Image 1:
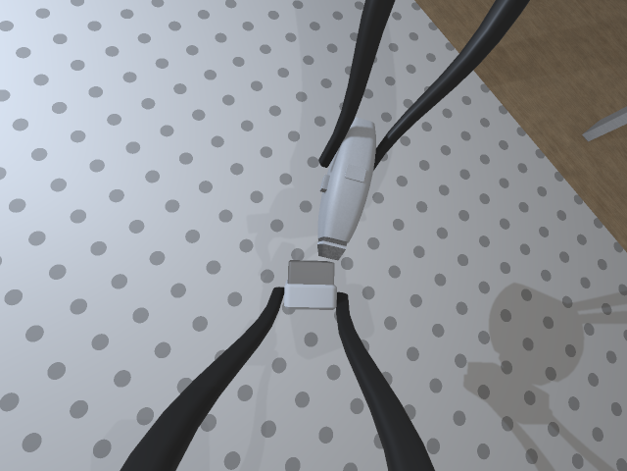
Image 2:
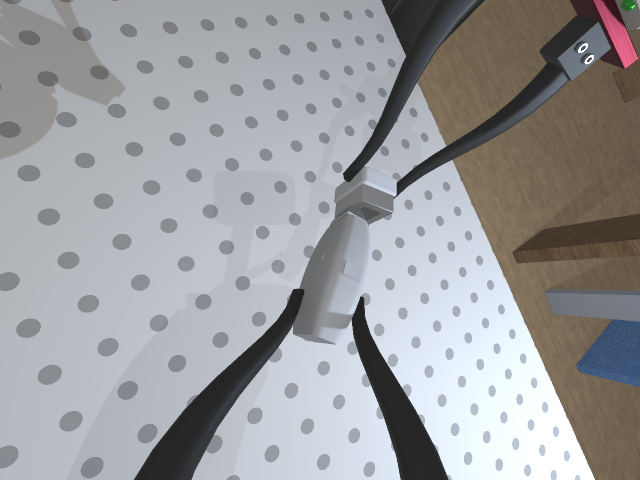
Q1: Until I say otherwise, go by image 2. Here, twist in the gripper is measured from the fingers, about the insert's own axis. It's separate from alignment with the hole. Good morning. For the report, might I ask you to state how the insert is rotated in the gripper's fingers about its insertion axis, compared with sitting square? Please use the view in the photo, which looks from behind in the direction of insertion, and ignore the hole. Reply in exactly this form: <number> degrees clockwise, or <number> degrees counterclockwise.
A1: 28.8 degrees clockwise
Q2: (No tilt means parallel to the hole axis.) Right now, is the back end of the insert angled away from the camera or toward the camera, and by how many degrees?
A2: Toward the camera, 6.7 degrees
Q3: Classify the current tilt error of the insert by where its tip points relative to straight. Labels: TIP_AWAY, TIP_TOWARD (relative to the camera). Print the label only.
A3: TIP_AWAY
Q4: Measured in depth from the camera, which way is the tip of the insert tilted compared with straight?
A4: Away from the camera
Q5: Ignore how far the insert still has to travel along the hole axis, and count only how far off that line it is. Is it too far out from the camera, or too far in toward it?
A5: Too far in toward the camera, 6.9 mm.
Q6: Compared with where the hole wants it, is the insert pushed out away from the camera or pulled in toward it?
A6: Pulled in
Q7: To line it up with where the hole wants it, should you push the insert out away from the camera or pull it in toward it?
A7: Push out
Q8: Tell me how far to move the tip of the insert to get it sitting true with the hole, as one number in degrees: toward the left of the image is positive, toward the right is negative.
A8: 9.5°
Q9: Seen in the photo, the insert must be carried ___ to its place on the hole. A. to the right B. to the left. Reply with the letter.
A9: A
